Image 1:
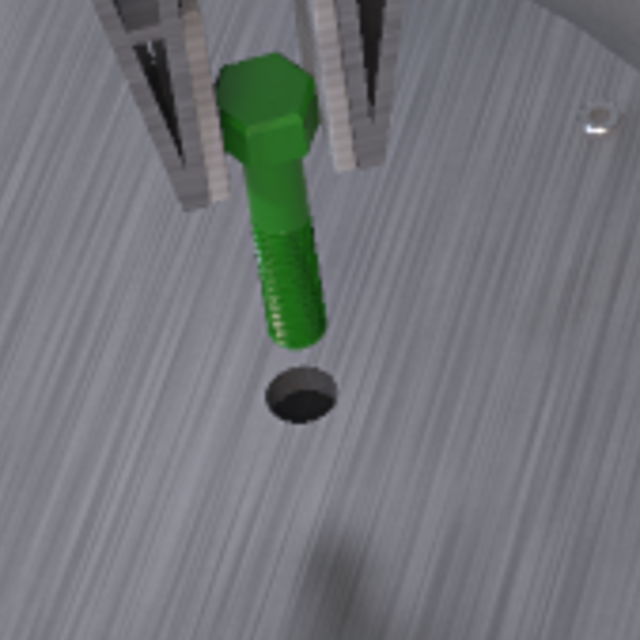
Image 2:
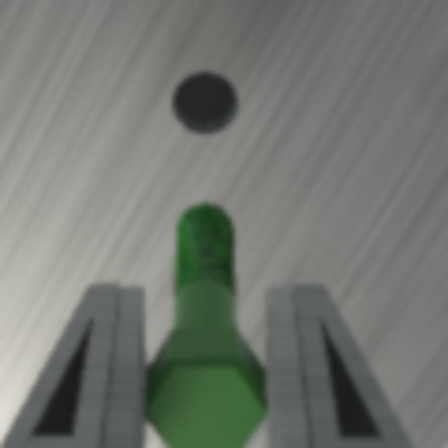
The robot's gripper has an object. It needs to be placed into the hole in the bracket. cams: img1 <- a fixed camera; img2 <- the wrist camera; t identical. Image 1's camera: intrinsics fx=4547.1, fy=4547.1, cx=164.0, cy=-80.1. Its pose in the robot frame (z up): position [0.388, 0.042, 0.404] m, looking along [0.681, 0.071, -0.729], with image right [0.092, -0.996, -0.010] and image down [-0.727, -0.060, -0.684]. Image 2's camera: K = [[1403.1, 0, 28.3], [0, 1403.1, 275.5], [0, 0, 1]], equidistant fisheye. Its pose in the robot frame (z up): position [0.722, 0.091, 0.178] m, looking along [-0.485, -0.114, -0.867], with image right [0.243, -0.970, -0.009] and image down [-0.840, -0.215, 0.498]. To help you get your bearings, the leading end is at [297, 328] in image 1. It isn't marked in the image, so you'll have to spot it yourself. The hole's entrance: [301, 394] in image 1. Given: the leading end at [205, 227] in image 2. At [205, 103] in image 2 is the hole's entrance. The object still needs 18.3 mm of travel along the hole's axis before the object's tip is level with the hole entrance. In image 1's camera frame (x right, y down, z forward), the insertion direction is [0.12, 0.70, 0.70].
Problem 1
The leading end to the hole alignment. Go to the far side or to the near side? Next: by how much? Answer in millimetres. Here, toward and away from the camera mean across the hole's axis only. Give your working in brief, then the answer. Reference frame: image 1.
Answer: Image 1: leading end at [297, 328], hole at [301, 394]
Image 2: leading end at [205, 227], hole at [205, 103]
Let g be the gap along the axis, d the offset away from image 1's camera, and s the offset to the right in image 1
s ≈ 0.6 mm
In image 1 it looks 6.5 mm out along the axis: 0.63 g + 0.77 d = 6.5
In image 2 it looks 12.5 mm out along the axis: 0.34 g - 0.93 d + 0.11 s = 12.5
Solving: g = 18.4 mm, d = -6.6 mm
Answer: Far side, 6.6 mm
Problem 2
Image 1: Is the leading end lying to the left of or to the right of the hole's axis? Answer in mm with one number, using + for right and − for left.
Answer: +0.6
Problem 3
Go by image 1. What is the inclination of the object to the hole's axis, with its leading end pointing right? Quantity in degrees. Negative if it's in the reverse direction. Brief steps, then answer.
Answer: Leading end at [297, 328]
30 mm back along its center line: [266, 122]
If it were straight, that would be at [266, 122]
The difference has a component of 0.0 px right
At about 10.75 px/mm, that's 0.0 / 10.75 = 0.0 mm
Its back end leans asin(0.0 / 30) = 0° that way
Answer: 0
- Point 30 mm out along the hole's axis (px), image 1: [271, 200]
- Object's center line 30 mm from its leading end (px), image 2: [205, 382]
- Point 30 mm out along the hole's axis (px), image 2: [206, 215]
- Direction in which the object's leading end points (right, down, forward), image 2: [0.11, -0.45, 0.88]
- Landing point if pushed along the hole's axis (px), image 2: [204, 158]
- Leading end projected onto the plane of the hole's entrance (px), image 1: [315, 444]
